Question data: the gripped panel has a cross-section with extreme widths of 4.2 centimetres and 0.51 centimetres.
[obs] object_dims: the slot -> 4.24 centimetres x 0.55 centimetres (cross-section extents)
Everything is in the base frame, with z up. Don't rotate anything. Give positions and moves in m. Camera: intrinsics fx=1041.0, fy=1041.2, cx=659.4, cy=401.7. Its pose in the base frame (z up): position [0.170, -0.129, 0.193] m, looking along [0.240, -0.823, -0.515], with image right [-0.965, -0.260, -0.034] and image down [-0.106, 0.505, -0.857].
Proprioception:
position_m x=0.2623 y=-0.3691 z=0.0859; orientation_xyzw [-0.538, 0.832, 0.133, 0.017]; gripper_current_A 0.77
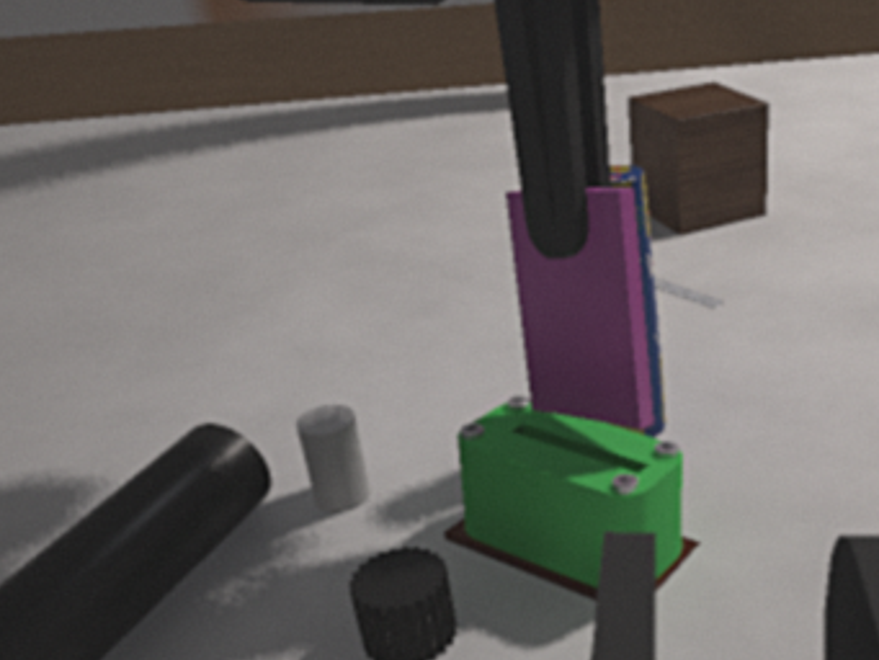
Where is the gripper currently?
x=0.2623 y=-0.3691 z=0.0859
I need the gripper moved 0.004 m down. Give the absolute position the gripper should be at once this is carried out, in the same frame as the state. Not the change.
x=0.2623 y=-0.3691 z=0.0819
